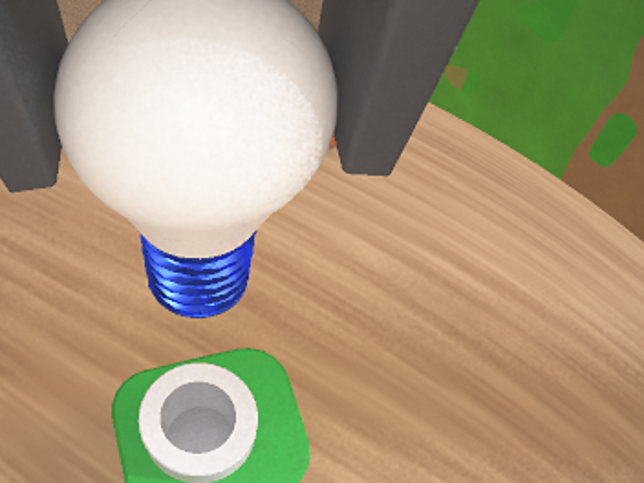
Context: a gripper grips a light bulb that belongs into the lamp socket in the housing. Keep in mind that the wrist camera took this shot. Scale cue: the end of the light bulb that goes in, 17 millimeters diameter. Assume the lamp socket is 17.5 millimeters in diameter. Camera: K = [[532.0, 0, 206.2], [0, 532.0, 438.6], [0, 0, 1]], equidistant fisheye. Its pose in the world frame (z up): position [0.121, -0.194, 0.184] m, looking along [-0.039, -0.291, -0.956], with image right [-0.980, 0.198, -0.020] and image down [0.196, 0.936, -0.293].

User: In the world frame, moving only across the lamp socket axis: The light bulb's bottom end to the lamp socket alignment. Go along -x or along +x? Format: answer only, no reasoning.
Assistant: +x
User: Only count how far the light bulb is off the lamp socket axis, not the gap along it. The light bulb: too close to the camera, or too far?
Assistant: Too far
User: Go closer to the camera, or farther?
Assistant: Closer.
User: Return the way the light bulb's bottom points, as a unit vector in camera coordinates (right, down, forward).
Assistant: [-0.01, 0.29, 0.96]
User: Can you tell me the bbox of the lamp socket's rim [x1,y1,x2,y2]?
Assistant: [160, 381, 235, 453]
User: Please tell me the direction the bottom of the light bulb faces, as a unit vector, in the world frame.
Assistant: [0.02, -0.01, -1.00]
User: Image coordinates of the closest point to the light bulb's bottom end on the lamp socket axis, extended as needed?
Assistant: (188, 329)
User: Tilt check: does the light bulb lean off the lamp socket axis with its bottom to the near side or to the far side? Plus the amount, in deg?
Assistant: 0°
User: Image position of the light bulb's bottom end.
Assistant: (198, 277)
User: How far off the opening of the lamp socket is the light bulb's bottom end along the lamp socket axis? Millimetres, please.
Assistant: 41.3 mm
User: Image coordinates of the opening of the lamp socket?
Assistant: (197, 416)
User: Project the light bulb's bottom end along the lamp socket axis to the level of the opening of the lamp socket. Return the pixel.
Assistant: (204, 377)
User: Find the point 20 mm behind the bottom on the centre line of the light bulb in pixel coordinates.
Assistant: (197, 195)
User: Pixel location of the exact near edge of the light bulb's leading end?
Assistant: (201, 317)
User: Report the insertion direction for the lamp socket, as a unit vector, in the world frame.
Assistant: [0.00, 0.00, -1.00]
